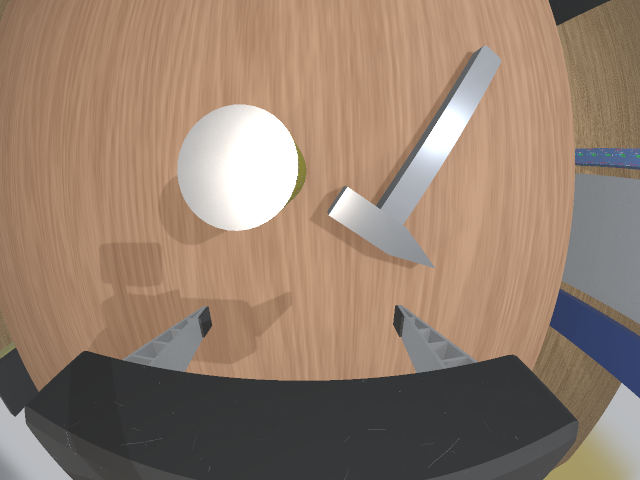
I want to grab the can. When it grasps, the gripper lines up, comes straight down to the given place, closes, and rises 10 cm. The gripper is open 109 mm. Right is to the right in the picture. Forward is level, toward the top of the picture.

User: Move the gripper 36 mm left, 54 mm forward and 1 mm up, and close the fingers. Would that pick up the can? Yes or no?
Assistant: No
